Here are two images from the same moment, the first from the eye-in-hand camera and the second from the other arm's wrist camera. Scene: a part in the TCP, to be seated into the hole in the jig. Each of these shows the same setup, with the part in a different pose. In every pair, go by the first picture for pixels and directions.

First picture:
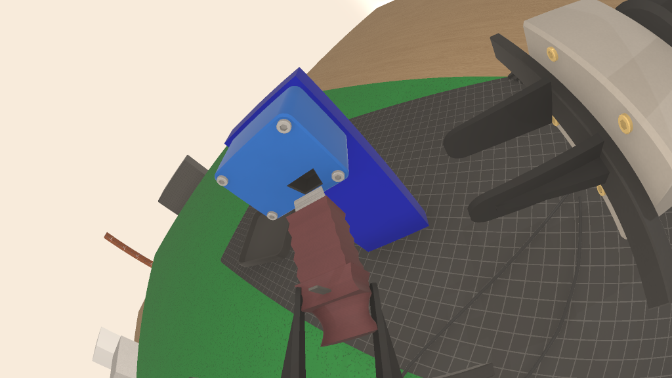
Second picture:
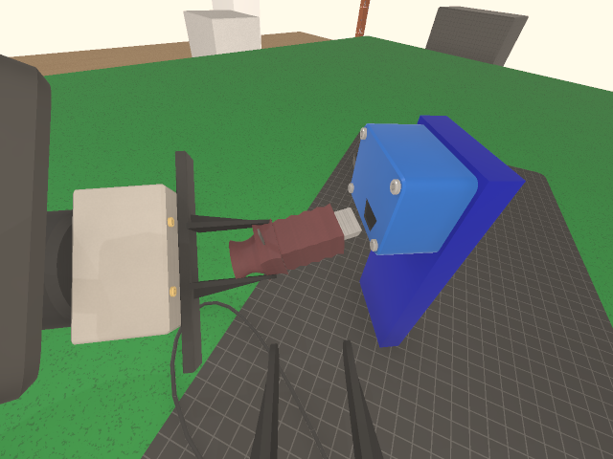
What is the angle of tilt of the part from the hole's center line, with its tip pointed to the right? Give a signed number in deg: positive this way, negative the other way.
-15
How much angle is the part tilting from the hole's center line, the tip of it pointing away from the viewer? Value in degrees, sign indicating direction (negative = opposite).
-3
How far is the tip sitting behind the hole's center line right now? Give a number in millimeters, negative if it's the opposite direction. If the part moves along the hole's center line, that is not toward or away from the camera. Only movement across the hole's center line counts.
3.2
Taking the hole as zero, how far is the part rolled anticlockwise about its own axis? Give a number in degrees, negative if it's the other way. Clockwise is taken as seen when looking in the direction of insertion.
-11

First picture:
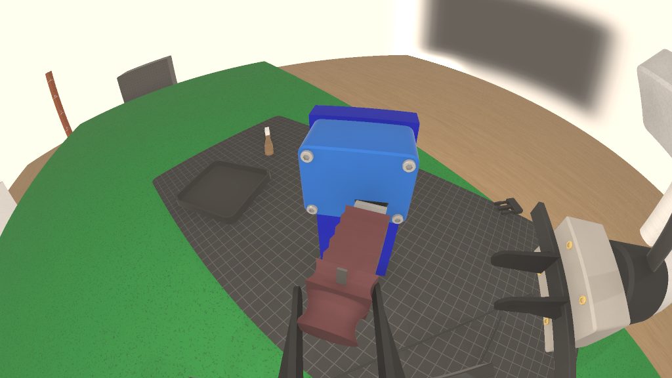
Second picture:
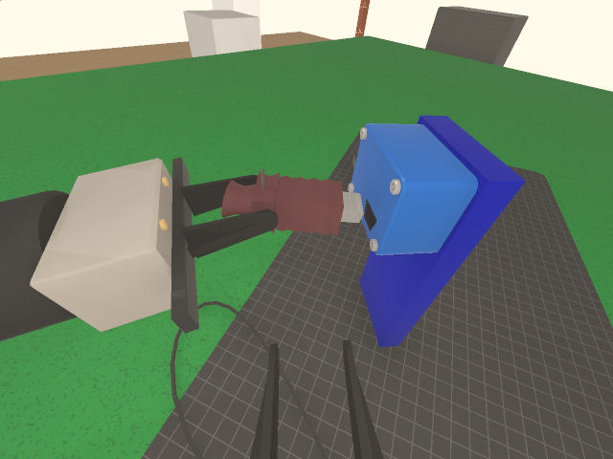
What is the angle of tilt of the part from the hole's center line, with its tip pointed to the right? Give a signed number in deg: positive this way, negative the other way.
9
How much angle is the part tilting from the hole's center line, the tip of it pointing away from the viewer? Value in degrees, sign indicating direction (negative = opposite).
0
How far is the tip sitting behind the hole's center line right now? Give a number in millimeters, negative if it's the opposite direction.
-5.3
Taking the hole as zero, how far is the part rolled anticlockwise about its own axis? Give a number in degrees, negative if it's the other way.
-1
